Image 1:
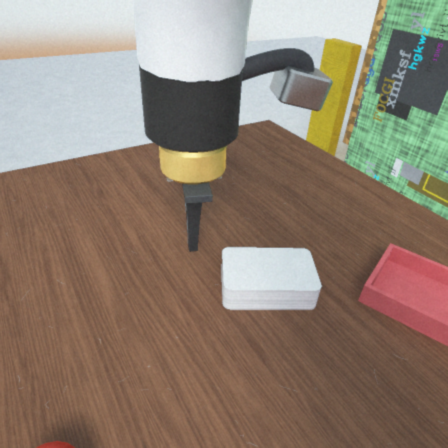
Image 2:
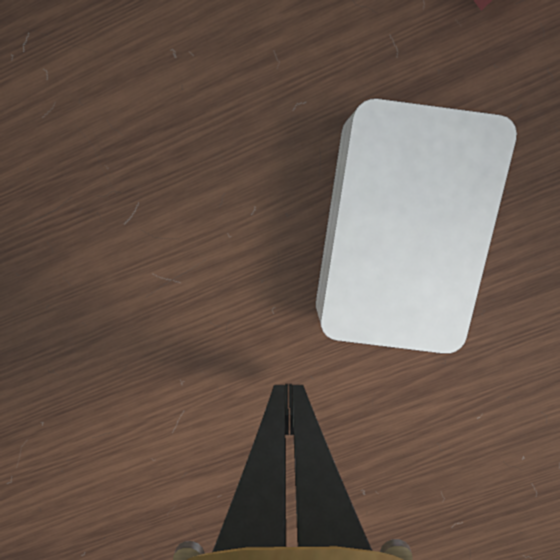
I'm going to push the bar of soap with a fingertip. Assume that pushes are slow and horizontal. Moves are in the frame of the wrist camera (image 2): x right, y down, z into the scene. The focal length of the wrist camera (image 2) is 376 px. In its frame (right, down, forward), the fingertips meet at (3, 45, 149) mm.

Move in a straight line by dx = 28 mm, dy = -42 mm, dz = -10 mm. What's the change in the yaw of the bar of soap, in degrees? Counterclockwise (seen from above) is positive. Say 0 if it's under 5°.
0

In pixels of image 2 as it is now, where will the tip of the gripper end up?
(364, 286)

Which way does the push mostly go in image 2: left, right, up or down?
up

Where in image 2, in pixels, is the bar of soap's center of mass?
(402, 232)

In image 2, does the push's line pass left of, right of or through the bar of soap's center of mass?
Through it
